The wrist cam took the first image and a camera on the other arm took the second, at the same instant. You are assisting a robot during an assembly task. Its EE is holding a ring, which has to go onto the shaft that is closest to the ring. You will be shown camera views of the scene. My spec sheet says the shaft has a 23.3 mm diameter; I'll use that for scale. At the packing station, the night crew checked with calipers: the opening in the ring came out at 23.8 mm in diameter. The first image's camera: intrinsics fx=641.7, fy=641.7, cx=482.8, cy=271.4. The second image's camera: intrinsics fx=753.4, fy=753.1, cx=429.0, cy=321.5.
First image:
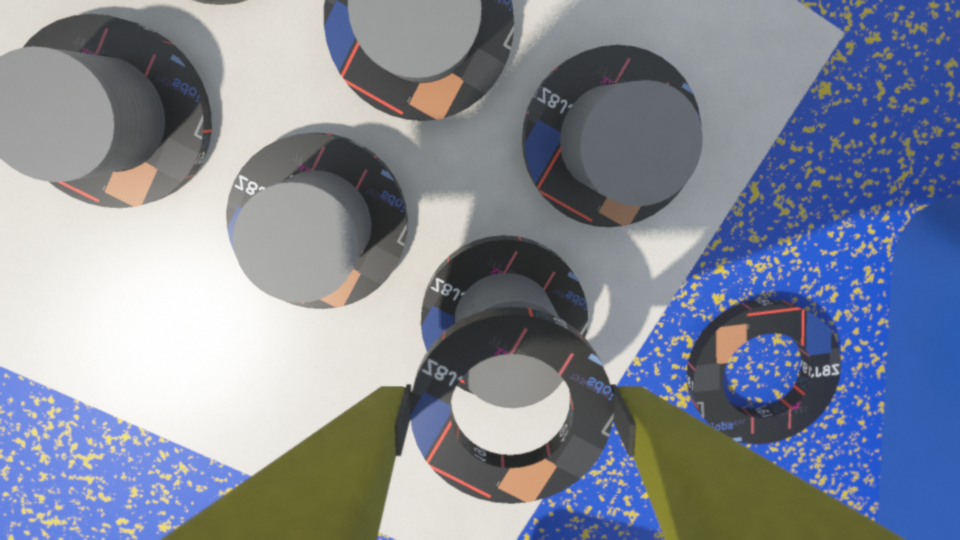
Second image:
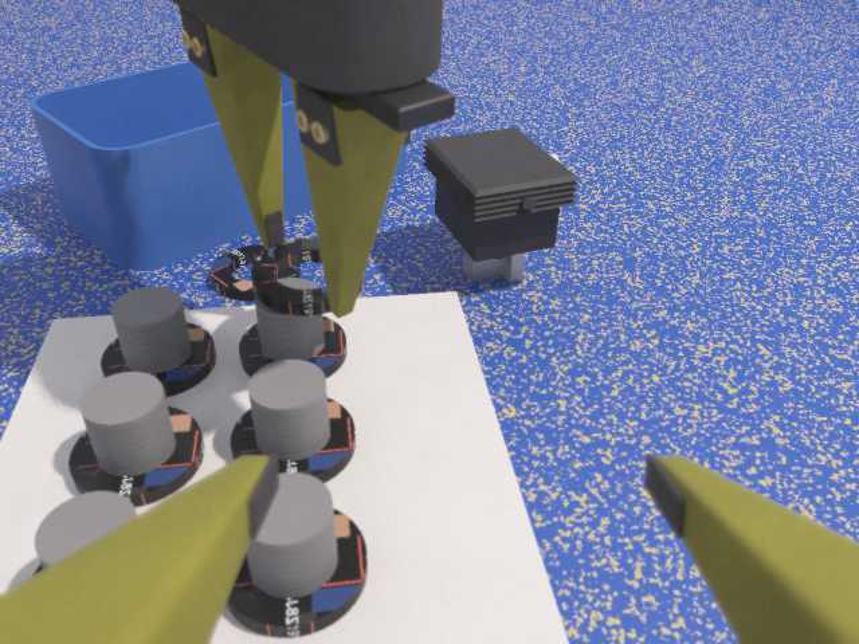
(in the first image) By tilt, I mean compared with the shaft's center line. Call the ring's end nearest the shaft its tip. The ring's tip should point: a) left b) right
a

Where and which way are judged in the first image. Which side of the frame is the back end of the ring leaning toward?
Left

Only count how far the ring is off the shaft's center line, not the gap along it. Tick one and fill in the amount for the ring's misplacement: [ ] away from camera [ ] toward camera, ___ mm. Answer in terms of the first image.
Away from camera, 7.9 mm

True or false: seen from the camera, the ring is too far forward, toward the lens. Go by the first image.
False

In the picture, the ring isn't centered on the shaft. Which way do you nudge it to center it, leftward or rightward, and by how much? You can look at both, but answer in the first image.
Rightward, 2.9 mm

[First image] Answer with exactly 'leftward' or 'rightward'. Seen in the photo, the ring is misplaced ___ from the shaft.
leftward

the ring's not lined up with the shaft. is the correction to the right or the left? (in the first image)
to the right

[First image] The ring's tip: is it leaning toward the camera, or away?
away
